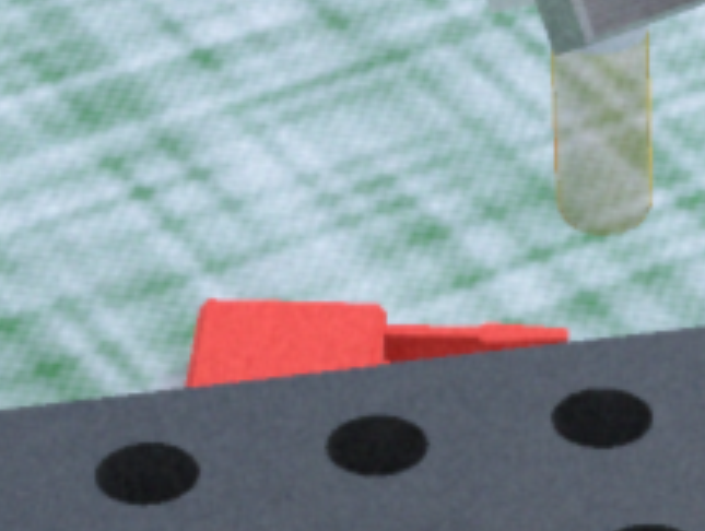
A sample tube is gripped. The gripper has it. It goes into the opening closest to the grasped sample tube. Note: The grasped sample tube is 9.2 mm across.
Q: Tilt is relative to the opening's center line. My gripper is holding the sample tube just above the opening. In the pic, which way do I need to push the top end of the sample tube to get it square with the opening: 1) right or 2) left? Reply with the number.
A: 1
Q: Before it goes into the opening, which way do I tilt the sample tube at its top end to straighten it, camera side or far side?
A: Far side
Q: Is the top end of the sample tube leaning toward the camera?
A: Yes
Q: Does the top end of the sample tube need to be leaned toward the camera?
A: No
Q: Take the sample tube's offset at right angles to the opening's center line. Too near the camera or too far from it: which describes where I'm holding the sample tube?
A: Too near the camera.
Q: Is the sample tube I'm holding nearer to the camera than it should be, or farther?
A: It's nearer than it should be.
